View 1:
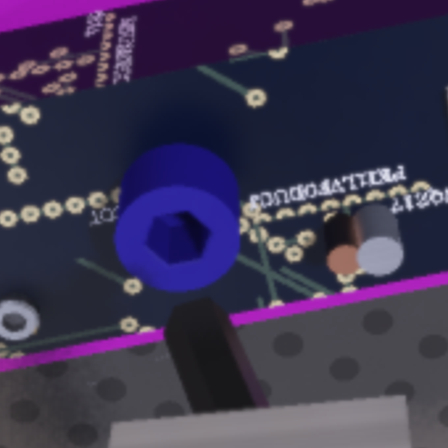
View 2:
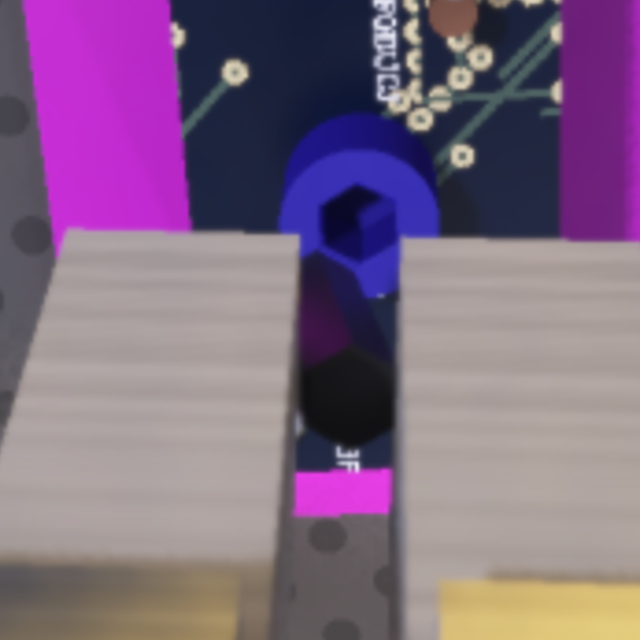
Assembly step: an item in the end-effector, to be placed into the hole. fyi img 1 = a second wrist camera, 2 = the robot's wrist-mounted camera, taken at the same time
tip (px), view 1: (194, 321)
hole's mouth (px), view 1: (177, 239)
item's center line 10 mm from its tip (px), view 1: (226, 398)
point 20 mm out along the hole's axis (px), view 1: (173, 372)
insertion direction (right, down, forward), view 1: [-0.05, -0.45, 0.89]
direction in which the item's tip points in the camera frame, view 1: [-0.31, -0.47, 0.83]
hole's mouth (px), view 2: (359, 225)
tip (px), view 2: (315, 291)
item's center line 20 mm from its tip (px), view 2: (334, 347)
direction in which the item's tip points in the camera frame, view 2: [0.01, -0.24, 0.97]
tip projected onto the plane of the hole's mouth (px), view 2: (322, 197)
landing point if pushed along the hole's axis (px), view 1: (195, 212)
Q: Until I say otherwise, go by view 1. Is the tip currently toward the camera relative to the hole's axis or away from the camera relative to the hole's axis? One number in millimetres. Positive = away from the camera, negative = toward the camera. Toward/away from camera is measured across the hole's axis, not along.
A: -3.1
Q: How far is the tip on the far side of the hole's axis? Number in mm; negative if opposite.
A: -3.1
